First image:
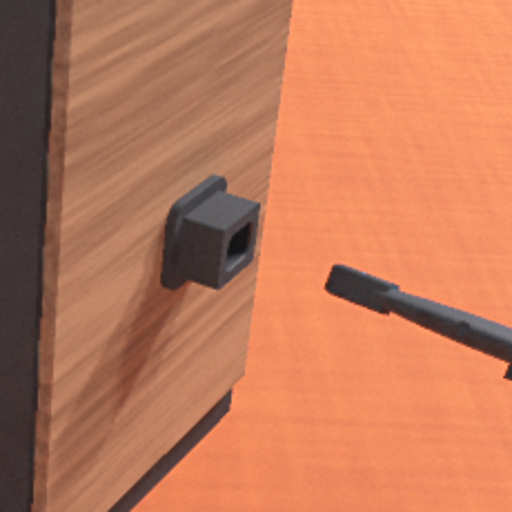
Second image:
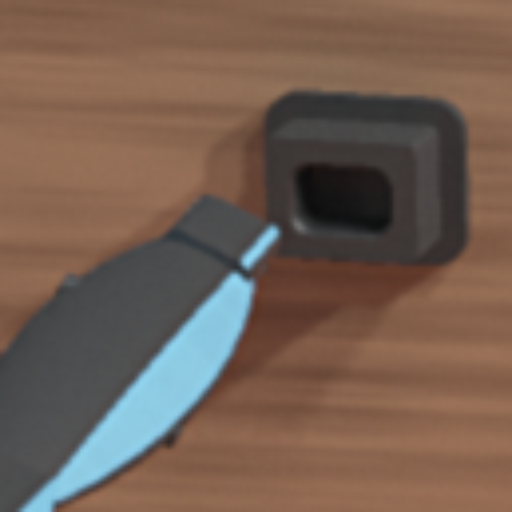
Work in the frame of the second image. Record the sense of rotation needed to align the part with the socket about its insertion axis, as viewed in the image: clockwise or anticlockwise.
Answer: anticlockwise
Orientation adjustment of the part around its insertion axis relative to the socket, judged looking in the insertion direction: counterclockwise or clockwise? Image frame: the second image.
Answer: counterclockwise
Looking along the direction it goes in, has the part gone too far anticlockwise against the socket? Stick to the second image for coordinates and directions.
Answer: No
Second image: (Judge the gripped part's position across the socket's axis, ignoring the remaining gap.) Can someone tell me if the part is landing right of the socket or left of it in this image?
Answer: It's landing left of it.
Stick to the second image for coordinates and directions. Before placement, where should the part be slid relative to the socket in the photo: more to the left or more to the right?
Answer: It should be slid more to the right.
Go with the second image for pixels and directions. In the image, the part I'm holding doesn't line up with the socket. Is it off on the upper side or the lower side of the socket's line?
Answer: upper
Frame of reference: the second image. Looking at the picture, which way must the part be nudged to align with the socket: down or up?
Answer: Down
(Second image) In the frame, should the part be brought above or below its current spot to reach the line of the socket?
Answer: Below
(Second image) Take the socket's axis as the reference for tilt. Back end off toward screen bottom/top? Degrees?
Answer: Toward screen bottom, 4°
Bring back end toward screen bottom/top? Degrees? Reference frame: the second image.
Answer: Toward screen top, 4°
